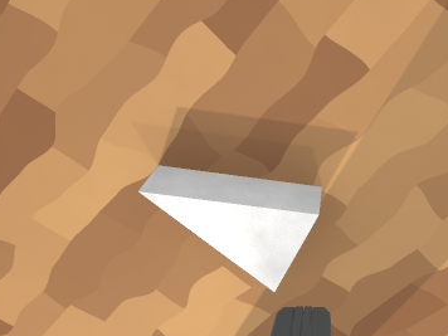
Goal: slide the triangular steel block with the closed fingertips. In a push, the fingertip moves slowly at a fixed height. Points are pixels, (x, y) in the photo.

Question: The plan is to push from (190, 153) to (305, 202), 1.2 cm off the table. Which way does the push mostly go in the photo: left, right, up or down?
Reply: right

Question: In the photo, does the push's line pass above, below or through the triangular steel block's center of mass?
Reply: Above it

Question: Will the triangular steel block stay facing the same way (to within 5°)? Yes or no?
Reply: No
